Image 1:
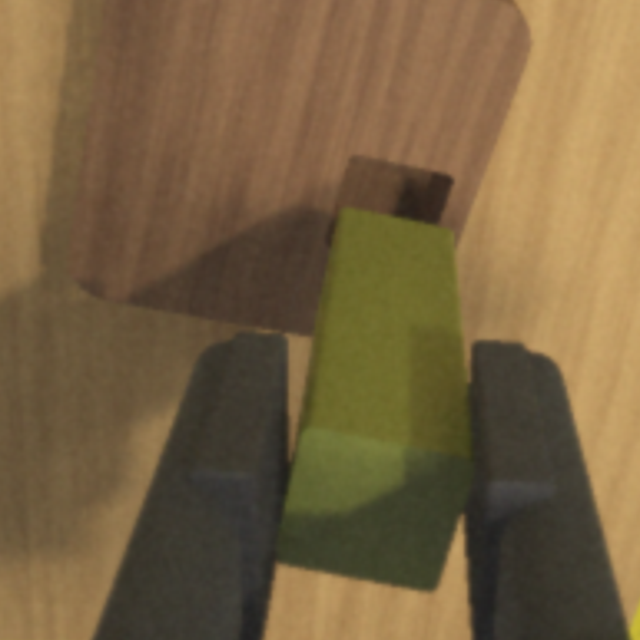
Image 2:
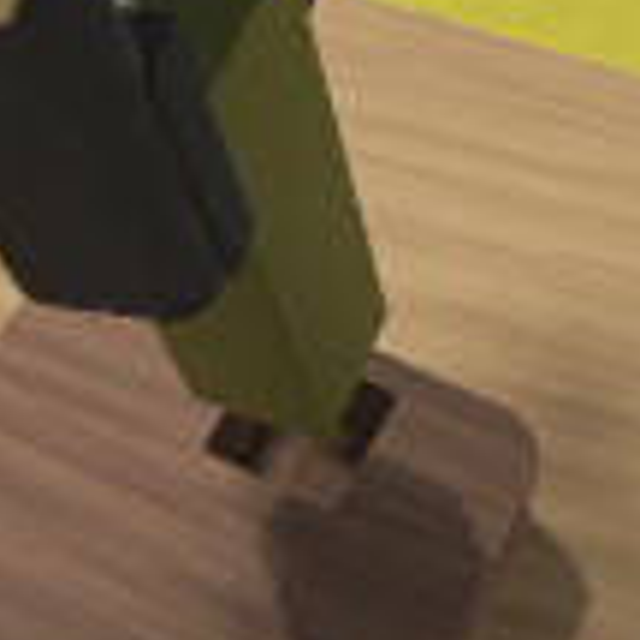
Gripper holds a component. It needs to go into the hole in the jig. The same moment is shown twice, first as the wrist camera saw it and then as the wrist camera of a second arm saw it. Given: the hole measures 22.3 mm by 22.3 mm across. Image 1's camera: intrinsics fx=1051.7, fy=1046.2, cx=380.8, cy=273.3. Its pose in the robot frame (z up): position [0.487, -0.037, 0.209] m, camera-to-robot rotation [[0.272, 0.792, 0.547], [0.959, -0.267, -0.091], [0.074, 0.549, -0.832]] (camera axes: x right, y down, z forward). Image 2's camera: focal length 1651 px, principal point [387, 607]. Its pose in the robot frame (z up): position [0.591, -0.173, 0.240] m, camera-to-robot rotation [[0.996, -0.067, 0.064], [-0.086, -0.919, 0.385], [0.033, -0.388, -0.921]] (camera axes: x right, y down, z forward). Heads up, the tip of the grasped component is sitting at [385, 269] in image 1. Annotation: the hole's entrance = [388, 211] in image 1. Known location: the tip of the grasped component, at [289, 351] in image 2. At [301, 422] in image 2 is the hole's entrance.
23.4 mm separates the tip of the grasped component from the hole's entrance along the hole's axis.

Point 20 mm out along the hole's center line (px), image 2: [299, 350]
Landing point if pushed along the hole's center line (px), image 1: [376, 208]
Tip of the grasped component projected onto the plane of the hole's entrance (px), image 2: [292, 435]

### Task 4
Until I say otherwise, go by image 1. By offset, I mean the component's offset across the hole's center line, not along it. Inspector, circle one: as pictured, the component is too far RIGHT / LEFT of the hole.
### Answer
Left

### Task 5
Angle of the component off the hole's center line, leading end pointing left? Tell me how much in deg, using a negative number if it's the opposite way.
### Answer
-5

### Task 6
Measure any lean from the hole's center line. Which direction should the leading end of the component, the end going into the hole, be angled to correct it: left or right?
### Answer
left

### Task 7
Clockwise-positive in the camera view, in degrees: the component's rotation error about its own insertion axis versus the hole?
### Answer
-3°
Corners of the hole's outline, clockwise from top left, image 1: [350, 152], [456, 176], [424, 265], [322, 245]

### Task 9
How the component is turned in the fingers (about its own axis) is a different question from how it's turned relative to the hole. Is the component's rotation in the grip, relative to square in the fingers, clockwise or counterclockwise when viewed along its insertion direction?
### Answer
Clockwise

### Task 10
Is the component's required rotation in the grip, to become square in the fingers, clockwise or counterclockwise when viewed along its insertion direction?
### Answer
Counterclockwise
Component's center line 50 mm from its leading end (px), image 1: [377, 414]

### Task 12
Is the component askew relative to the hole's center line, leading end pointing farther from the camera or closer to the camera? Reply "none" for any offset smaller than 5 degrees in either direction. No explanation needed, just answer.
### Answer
Farther

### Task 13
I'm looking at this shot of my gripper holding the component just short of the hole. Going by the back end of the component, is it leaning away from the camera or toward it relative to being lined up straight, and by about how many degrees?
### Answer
Toward the camera, 9°
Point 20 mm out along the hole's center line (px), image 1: [396, 263]
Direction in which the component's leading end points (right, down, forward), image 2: [0.13, 0.32, 0.94]
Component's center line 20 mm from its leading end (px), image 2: [259, 277]
